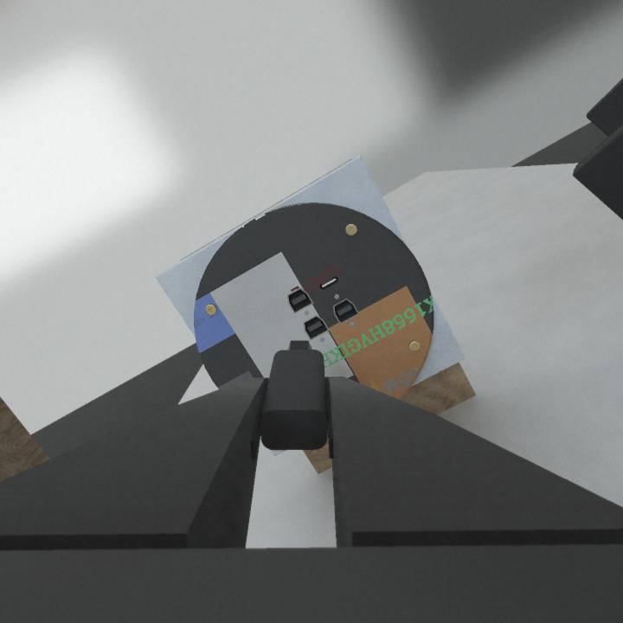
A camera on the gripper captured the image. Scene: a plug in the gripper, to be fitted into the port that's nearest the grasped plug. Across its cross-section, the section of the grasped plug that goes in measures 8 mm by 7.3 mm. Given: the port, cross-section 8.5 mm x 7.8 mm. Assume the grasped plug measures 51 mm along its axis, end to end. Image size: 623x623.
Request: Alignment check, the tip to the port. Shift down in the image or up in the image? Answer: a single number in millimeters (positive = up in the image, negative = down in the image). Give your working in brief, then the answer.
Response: Tip at (299, 351), port at (298, 300)
Gap along the axis ≈ 55.7 mm
Pushed straight in, it lands at (303, 307)
Its miss has a component of 7.7 px down in the image
Scale that way ≈ 2.25 px/mm
Offset = 7.7 / 2.25 = 3.4 mm
So: 3.4
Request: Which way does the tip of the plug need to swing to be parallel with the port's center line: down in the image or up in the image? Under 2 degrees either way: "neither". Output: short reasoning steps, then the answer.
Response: Tip at (299, 351)
50 mm back along its center line: (294, 427)
If it were straight, that would be at (294, 427)
The difference has a component of 0.0 px down in the image
At about 4.08 px/mm, that's 0.0 / 4.08 = 0.0 mm
Its back end leans asin(0.0 / 50) = 0° that way
So: neither
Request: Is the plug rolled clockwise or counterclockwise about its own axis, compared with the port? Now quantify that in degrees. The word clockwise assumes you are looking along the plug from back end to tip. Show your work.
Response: Across its tip, its midline runs from (287, 351) to (312, 350)
Matched to the port, that would run from (289, 356) to (310, 345)
So it's rolled about 29° clockwise
So: 29 degrees clockwise
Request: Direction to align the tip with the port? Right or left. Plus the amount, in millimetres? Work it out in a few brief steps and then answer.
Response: Tip at (299, 351), port at (298, 300)
Gap along the axis ≈ 55.7 mm
Pushed straight in, it lands at (303, 307)
Its miss has a component of 4.3 px right
Scale that way ≈ 2.32 px/mm
Offset = 4.3 / 2.32 = 1.9 mm
So: 1.9 mm left
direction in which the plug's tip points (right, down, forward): [0.00, -0.26, 0.97]
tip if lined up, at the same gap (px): (294, 340)
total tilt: 0 degrees
